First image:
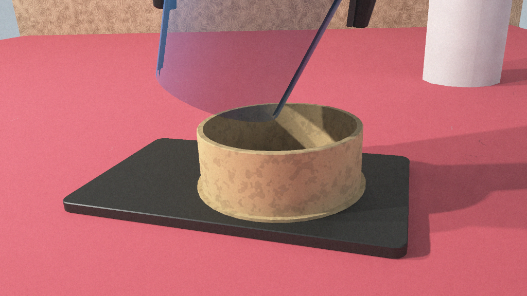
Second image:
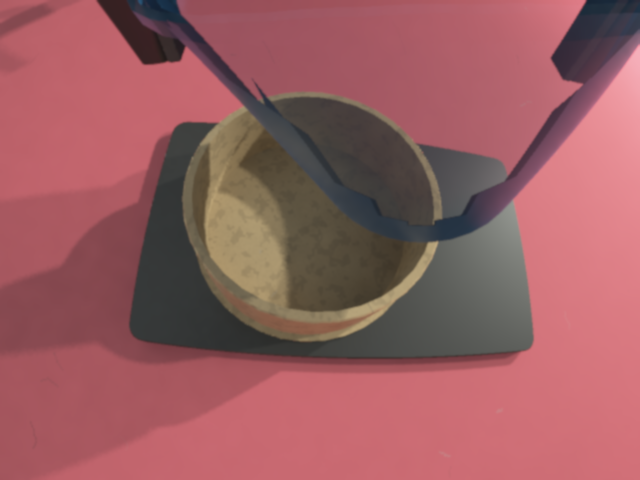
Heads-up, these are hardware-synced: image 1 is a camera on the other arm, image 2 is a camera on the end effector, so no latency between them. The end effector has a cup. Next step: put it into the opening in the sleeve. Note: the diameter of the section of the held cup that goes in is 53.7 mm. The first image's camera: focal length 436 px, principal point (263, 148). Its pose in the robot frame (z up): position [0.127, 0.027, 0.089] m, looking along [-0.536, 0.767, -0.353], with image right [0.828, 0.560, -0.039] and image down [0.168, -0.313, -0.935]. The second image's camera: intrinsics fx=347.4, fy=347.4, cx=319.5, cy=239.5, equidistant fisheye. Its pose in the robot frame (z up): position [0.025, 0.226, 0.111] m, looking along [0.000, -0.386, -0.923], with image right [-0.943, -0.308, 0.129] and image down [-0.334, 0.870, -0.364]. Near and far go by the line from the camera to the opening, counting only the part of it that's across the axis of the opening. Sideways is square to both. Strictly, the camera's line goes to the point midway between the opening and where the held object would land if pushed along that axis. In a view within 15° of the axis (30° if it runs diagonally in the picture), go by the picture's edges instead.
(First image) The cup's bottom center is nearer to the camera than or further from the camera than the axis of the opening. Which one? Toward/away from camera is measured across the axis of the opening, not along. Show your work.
The first image: bottom at (219, 91), opening at (279, 123)
The second image: bottom at (419, 140), opening at (317, 186)
Let g be the gap along the axis, d the offset away from the first image's camera, and s the offset to the right in the first image
s ≈ -24.7 mm
In the first image it looks 14.2 mm out along the axis: 0.95 g + 0.3 d + 0.02 s = 14.2
In the second image it looks 17.5 mm out along the axis: 0.52 g - 0.74 d - 0.43 s = 17.5
Solving: g = 15.1 mm, d = 1.3 mm
Answer: further
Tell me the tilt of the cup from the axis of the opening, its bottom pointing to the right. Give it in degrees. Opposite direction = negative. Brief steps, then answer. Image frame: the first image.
Bottom at (219, 91)
30 mm back along its center line: (241, 22)
If it were straight, that would be at (214, 17)
The difference has a component of 27.6 px to the right
At about 2.54 px/mm, that's 27.6 / 2.54 = 10.9 mm
Its top leans asin(10.9 / 30) = 21° that way, so its bottom points to the left
Answer: -21
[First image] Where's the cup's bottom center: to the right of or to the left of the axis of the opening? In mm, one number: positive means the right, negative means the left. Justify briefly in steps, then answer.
Bottom at (219, 91), opening at (279, 123)
Gap along the axis ≈ 15.1 mm
Pushed straight in, it lands at (222, 125)
Its miss has a component of 57.0 px to the left
Scale that way ≈ 2.31 px/mm
Offset = 57.0 / 2.31 = 24.7 mm
Answer: -24.7
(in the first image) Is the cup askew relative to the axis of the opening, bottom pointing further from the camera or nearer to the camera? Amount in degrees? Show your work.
If it were straight, the cup would be seen about 77° from end-on
It's seen about 71° from end-on
Its top leans 77 - 71 = 6° nearer to the camera, so its bottom points further from the camera
Answer: 6 deg further
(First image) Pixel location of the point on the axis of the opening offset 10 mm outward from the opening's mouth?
(278, 101)
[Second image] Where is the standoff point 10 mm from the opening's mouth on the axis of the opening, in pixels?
(322, 165)
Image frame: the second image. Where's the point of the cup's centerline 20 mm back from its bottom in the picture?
(417, 85)
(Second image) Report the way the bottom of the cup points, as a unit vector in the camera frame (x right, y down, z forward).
[0.25, 0.33, 0.91]
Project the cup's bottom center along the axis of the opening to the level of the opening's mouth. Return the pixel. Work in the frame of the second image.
(400, 172)
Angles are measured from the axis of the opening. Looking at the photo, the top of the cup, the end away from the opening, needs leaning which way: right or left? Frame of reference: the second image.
right
